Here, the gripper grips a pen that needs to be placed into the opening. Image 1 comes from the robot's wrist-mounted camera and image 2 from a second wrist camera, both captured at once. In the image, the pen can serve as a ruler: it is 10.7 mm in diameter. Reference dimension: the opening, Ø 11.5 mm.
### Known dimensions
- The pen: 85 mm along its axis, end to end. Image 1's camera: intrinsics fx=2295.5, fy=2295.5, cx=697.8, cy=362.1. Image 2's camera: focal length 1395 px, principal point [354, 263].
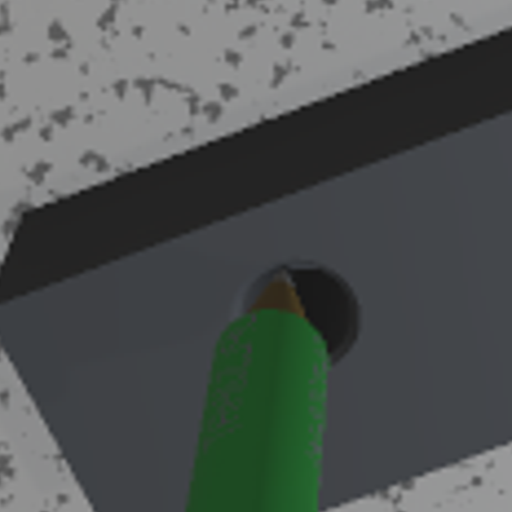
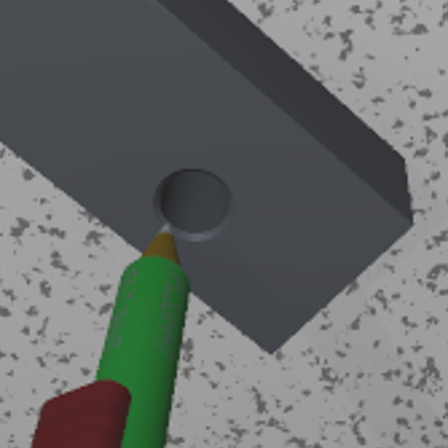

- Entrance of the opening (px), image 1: [296, 317]
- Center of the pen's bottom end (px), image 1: [282, 275]
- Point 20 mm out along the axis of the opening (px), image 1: [286, 403]
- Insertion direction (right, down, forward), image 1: [-0.11, -0.43, 0.90]
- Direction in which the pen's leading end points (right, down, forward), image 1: [-0.11, -0.43, 0.90]
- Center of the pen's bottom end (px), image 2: [167, 226]
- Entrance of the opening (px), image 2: [193, 205]
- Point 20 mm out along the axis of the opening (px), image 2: [183, 262]
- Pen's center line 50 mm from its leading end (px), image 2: [132, 395]
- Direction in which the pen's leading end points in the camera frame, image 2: [-0.02, -0.48, 0.88]
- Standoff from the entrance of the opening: 1.2 mm
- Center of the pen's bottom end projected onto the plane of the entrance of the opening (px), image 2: [168, 223]
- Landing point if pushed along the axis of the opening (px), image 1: [282, 270]

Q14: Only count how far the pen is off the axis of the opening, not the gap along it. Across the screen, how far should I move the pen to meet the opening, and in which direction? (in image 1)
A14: 1.9 mm to the right

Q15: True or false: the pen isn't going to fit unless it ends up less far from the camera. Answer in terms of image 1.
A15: False

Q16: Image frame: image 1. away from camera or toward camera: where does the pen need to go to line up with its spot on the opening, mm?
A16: away from camera, 5.1 mm

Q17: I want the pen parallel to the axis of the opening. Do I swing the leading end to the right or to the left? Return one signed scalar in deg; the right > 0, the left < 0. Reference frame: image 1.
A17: 0

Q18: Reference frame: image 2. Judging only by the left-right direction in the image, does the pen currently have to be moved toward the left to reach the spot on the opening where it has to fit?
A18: No

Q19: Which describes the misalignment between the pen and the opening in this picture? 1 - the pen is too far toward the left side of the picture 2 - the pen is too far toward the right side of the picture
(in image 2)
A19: 1
